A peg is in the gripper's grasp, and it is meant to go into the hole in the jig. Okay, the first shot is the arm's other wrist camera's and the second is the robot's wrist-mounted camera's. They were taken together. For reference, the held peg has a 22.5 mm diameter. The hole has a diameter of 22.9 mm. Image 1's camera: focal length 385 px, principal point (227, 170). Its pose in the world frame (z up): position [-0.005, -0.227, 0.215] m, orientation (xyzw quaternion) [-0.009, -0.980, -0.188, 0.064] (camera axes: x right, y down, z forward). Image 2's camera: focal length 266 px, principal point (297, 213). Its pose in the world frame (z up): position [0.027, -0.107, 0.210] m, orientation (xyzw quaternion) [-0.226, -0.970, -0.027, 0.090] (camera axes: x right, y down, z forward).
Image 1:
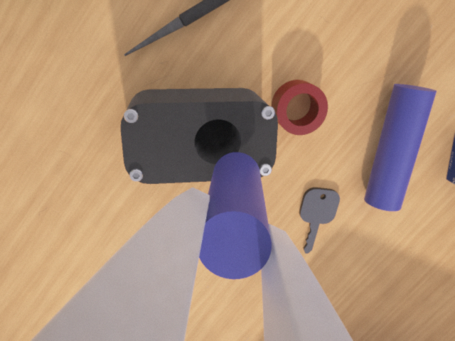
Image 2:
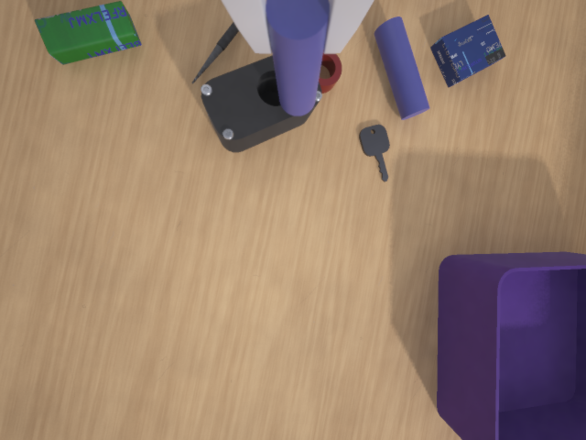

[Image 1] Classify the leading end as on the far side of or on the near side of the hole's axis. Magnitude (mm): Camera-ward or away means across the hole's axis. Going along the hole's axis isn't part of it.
15.8 mm to the far side
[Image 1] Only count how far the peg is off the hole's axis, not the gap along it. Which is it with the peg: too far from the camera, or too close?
Too far from the camera, 15.8 mm.
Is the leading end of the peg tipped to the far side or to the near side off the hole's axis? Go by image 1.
Far side
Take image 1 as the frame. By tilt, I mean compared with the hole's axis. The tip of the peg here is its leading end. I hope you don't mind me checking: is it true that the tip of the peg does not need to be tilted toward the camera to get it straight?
No
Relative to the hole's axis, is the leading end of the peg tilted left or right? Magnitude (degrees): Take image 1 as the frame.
7 degrees right
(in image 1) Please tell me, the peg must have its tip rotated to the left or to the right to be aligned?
To the left.
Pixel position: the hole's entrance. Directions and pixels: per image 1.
(217, 142)
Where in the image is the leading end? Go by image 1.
(236, 175)
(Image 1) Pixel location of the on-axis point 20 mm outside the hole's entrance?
(222, 155)
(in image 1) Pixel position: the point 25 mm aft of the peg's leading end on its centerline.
(235, 192)
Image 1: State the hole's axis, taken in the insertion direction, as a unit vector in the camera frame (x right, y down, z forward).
[-0.13, -0.37, 0.92]
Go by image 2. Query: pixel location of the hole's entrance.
(274, 88)
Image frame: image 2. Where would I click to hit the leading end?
(297, 98)
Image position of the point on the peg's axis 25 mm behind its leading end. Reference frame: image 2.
(297, 77)
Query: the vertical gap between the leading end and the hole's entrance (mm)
9.1
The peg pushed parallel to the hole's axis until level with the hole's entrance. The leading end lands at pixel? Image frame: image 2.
(295, 103)
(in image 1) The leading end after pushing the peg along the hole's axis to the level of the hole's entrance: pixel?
(233, 168)
